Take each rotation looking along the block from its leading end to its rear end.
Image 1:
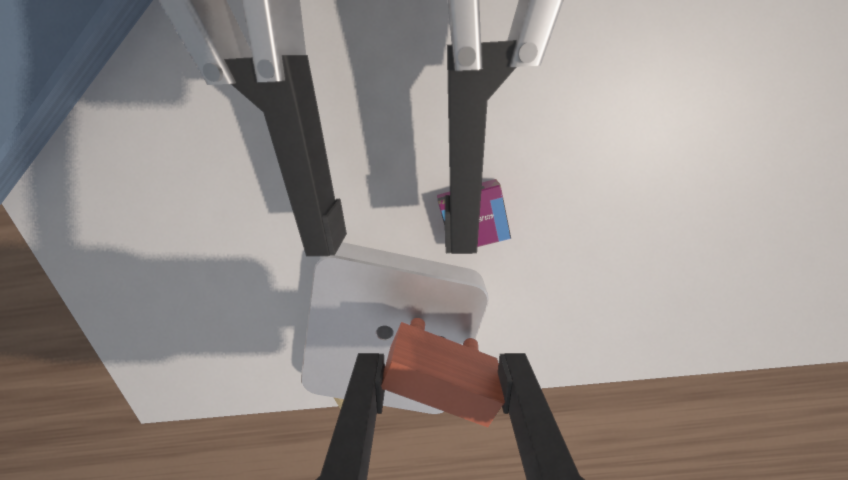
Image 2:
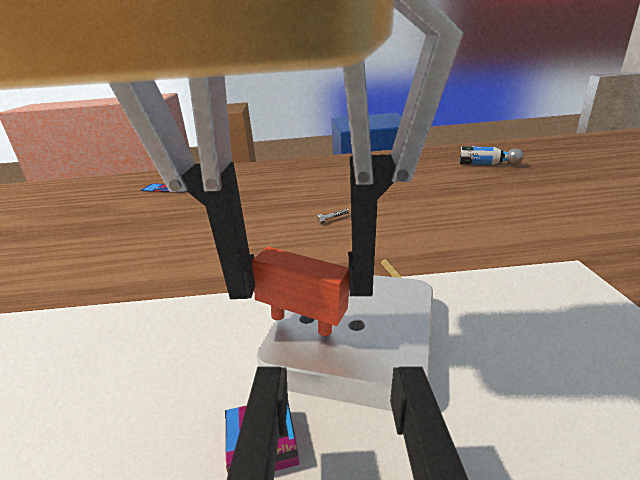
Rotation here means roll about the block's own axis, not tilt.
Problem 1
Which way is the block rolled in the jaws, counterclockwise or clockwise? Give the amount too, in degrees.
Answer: counterclockwise, 21°
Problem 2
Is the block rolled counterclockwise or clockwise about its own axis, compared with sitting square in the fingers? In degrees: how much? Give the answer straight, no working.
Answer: counterclockwise, 21°
